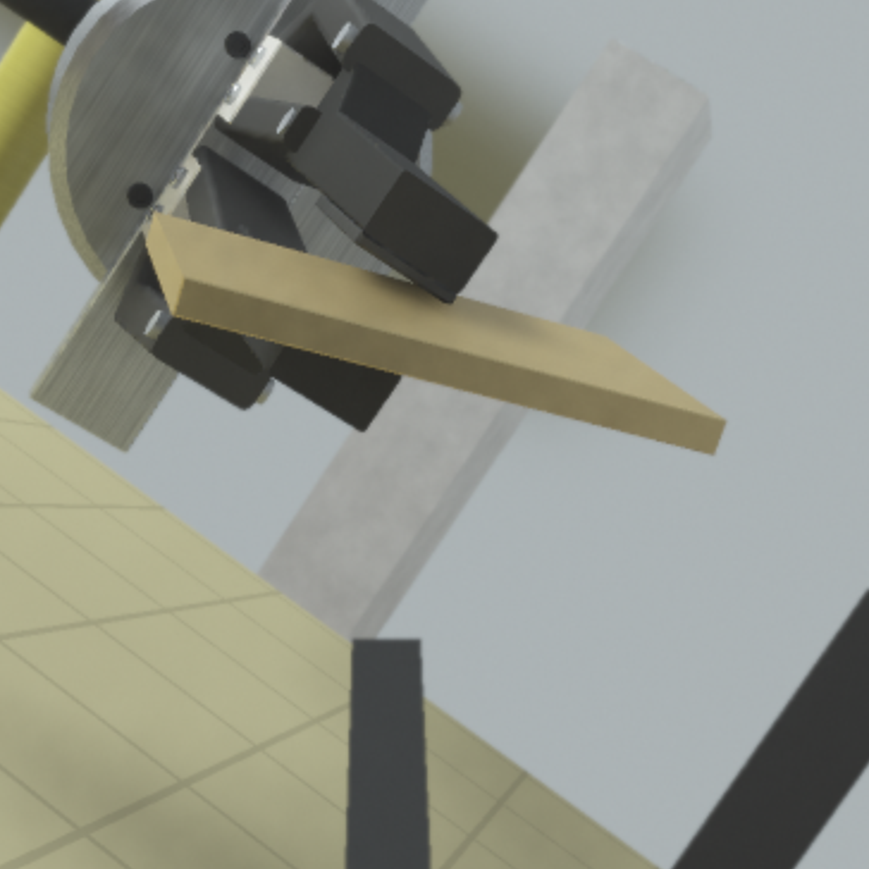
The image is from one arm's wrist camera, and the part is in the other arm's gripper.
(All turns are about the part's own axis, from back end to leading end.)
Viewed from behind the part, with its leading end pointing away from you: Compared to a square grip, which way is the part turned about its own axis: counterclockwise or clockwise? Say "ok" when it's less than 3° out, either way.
Clockwise

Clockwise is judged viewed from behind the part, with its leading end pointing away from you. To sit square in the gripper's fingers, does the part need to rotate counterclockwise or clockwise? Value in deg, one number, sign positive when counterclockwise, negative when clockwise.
17

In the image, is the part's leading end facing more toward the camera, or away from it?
Toward
